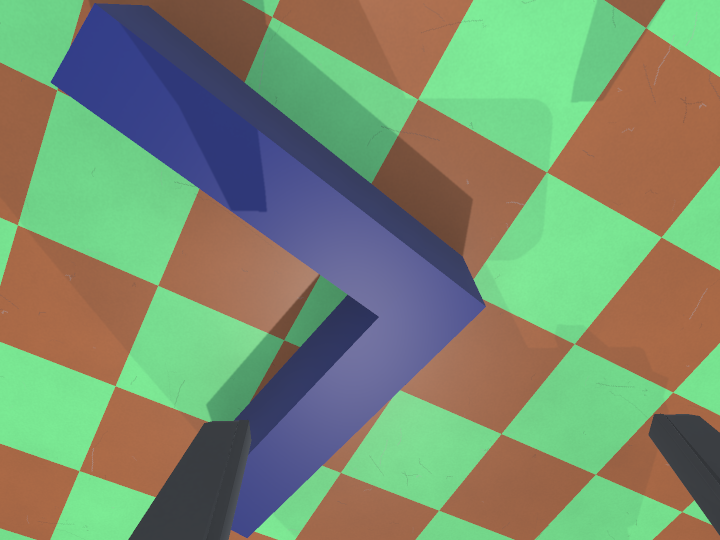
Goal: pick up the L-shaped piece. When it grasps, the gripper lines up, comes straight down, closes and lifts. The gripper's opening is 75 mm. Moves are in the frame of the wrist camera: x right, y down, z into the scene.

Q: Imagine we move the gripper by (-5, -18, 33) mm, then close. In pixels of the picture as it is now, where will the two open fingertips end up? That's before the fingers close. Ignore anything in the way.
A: (255, 318) and (558, 314)

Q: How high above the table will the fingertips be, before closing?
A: 43 mm

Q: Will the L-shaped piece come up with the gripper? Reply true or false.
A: false

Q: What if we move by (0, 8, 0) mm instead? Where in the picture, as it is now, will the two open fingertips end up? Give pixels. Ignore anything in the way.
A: (250, 470) and (649, 464)
